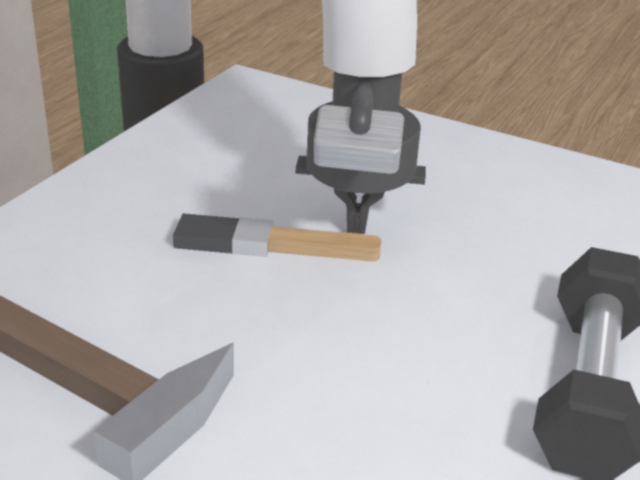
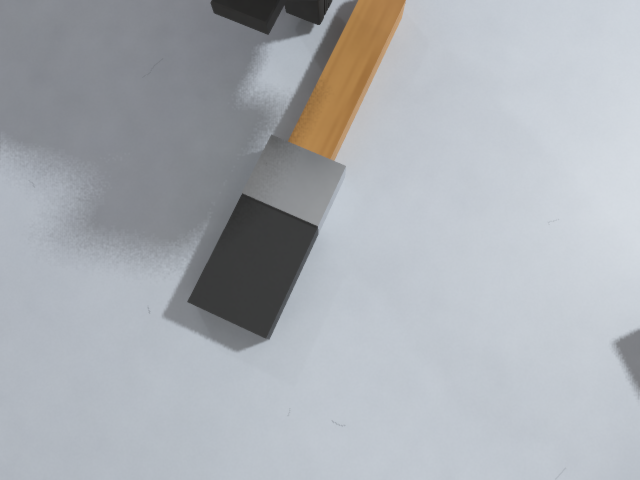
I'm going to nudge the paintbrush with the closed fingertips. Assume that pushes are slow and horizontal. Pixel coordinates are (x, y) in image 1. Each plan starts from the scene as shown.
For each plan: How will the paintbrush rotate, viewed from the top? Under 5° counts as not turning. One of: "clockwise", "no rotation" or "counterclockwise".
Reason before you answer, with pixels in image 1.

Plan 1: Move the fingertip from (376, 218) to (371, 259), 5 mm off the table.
Center of mass: (267, 238)
Looking along the push, its line passes 80 mm left of the center of mass.
Pushing on the left turns it clockwise.
Answer: clockwise

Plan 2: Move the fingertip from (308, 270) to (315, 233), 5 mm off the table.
Center of mass: (267, 238)
Looking along the push, its line passes 35 mm right of the center of mass.
Pushing on the right turns it counterclockwise.
Answer: counterclockwise

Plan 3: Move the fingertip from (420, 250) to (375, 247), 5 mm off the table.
Center of mass: (267, 238)
The line of the push goes through the center of mass.
That leaves almost no lever to turn it.
Answer: no rotation
